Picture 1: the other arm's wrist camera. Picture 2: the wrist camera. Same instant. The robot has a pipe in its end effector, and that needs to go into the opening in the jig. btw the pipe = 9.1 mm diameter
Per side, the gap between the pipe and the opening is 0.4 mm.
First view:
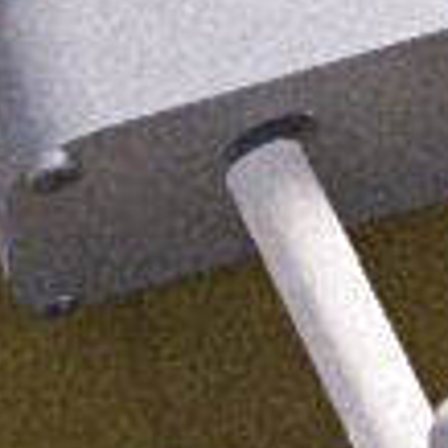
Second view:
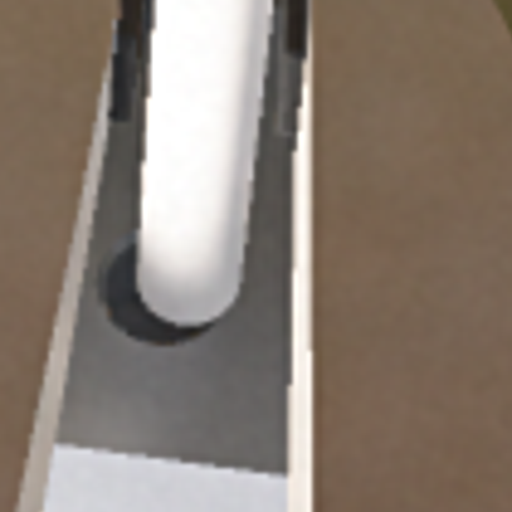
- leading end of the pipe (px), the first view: (262, 162)
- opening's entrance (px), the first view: (273, 140)
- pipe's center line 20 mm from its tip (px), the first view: (336, 314)
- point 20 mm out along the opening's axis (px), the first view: (327, 298)
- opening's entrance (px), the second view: (160, 284)
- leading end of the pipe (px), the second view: (188, 276)
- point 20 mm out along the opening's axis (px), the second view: (200, 141)
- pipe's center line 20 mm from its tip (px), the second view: (202, 128)
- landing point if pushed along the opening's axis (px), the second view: (184, 293)
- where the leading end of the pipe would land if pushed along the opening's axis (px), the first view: (255, 143)
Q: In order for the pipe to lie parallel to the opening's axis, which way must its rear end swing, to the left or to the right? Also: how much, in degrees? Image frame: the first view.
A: left, 6 degrees
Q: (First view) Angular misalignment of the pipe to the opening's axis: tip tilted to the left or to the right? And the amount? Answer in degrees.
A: left, 6 degrees
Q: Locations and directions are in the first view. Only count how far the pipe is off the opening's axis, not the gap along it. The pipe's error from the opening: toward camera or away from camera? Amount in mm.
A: Toward camera, 1.0 mm.
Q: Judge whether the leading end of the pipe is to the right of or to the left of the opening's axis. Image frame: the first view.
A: left
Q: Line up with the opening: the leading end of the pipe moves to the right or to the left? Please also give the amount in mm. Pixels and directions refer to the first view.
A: right, 2.0 mm
